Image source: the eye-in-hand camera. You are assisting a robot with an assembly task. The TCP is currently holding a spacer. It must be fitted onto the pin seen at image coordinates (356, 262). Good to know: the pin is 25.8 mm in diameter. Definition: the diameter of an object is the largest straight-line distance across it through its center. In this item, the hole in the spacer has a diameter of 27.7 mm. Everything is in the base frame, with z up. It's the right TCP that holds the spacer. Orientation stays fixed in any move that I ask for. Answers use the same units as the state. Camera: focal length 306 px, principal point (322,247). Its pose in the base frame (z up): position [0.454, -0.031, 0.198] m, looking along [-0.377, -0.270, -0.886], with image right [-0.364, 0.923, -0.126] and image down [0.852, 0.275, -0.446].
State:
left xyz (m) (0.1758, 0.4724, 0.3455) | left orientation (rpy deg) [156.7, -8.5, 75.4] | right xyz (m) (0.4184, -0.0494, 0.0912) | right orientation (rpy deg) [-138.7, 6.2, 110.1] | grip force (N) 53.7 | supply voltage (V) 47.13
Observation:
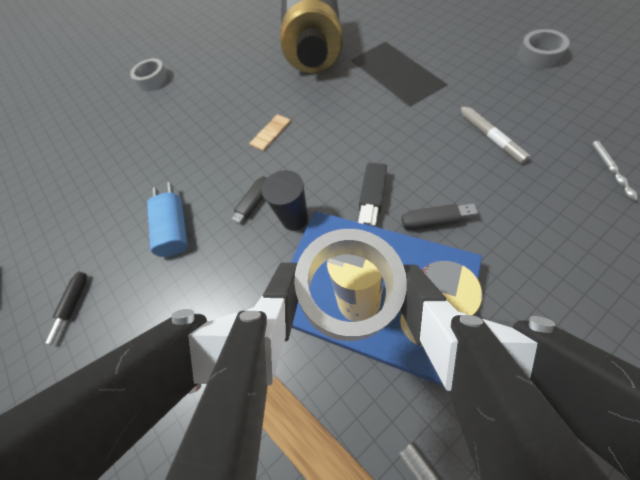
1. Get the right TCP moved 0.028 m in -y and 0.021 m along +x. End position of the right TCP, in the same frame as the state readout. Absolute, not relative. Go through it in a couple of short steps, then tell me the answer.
Now at (0.4184, -0.0494, 0.0912)
Move by (0.0210, -0.0280, 0.0000)
x: 0.4184 + 0.0210 = 0.4394
y: -0.0494 - 0.0280 = -0.0774
z: 0.0912 + 0.0000 = 0.0912
=> (0.4394, -0.0774, 0.0912)
